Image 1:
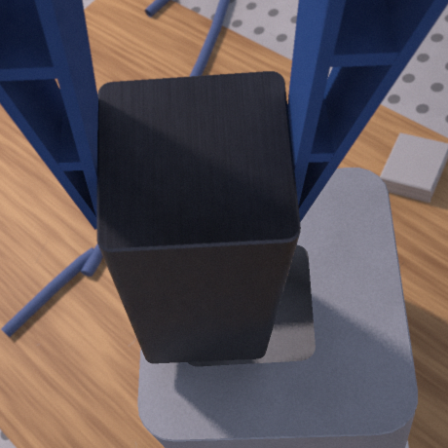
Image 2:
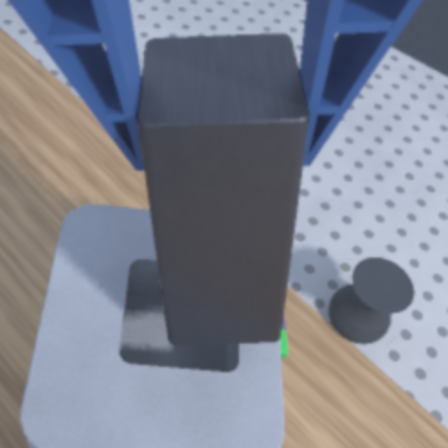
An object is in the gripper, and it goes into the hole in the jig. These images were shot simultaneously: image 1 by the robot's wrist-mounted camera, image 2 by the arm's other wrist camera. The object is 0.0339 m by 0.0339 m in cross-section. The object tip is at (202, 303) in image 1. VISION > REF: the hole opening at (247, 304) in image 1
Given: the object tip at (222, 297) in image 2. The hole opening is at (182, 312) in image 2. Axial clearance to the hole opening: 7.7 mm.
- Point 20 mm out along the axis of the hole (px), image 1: (237, 271)
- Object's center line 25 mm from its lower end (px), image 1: (200, 272)
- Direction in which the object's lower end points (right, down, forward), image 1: [0.07, 0.34, 0.94]
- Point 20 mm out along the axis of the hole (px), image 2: (189, 282)
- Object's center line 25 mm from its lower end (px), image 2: (221, 245)
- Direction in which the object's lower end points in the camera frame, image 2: [0.04, 0.69, 0.72]
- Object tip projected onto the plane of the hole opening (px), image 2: (218, 308)
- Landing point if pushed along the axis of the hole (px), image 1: (207, 315)
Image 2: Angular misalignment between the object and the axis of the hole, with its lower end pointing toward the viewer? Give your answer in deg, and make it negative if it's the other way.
5
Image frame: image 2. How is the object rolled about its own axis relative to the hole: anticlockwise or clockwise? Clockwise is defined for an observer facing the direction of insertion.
Anticlockwise
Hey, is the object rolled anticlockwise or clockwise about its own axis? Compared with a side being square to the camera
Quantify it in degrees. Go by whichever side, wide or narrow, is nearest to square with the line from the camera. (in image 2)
2° anticlockwise
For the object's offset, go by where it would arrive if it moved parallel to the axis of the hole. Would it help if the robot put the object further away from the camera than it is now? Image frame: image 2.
No
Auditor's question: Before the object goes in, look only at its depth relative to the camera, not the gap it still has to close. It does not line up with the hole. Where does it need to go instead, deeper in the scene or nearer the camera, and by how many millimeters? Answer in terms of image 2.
Nearer the camera, 5.2 mm
